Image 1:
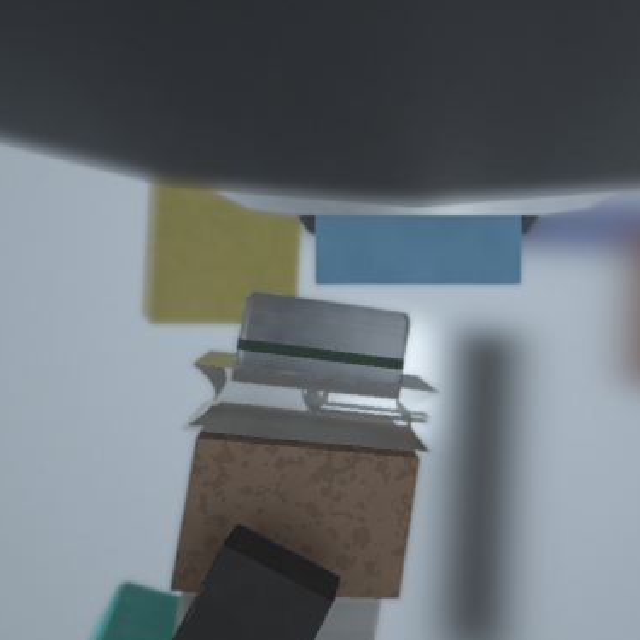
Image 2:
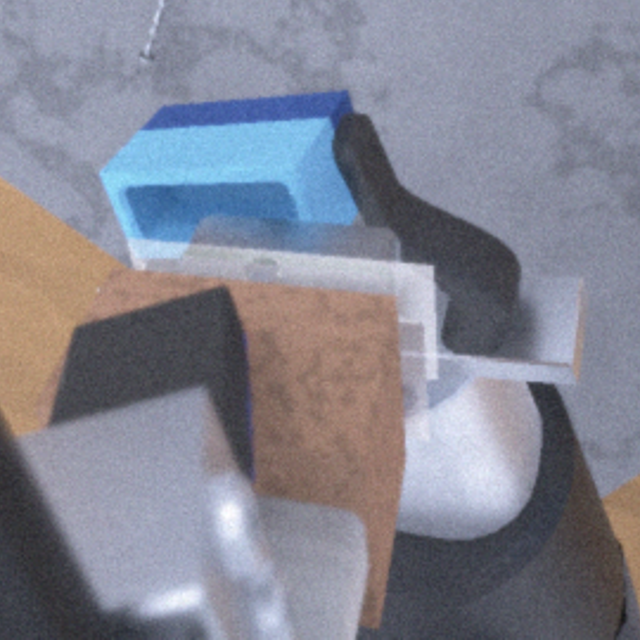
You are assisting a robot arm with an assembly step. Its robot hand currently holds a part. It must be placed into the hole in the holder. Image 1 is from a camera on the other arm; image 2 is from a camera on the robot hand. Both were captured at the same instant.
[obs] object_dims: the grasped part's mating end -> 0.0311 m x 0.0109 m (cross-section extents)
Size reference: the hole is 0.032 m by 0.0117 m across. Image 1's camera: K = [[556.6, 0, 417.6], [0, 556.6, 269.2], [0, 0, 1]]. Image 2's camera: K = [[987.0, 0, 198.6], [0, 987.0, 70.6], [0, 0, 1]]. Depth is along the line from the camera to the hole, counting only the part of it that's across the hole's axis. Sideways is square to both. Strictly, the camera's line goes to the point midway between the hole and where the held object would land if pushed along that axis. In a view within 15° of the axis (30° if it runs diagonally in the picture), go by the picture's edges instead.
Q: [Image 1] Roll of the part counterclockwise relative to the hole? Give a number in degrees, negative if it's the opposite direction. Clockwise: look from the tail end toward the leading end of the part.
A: -12

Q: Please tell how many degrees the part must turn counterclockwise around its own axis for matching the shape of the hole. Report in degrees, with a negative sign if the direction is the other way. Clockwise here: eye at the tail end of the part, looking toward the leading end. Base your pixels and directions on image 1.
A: 12

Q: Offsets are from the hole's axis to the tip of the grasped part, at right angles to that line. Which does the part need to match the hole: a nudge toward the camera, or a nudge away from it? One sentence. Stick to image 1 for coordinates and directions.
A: It needs a nudge away from the camera.

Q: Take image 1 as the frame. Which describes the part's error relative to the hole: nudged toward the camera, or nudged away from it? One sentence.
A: It's nudged toward the camera.

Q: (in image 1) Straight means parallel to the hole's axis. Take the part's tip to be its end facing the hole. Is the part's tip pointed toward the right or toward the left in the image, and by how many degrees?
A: Toward the right, 9°

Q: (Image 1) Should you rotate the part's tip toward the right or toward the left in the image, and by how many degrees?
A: Toward the left, 9°

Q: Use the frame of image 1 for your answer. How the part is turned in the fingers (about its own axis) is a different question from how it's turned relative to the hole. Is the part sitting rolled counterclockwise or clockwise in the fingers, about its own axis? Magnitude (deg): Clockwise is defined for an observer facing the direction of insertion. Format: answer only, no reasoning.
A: 12 degrees clockwise

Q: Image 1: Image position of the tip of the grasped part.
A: [330, 301]

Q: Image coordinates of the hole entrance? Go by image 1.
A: [418, 284]

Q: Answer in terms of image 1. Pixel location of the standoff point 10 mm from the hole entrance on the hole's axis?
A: [418, 334]

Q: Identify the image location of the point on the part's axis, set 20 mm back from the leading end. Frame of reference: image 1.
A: [314, 404]

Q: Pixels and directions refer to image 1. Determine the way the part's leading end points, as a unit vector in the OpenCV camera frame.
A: [0.15, -0.99, 0.06]

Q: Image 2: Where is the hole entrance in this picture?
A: [208, 216]

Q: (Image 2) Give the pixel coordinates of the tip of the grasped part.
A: [300, 247]

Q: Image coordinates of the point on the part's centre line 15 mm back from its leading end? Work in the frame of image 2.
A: [276, 315]

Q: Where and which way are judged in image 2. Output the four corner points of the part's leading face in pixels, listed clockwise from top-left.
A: [204, 213], [395, 228], [399, 283], [213, 265]

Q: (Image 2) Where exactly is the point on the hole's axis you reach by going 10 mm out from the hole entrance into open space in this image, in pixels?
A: [180, 254]

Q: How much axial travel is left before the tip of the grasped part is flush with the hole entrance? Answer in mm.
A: 3.4 mm

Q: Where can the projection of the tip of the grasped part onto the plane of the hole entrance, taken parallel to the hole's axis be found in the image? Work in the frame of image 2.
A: [307, 234]

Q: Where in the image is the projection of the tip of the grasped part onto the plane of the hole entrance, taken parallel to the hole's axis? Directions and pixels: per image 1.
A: [330, 284]

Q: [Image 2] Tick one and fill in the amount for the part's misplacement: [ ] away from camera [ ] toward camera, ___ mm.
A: Toward camera, 9.4 mm

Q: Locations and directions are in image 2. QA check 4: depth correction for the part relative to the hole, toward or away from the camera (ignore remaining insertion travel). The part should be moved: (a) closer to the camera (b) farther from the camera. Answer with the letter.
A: b
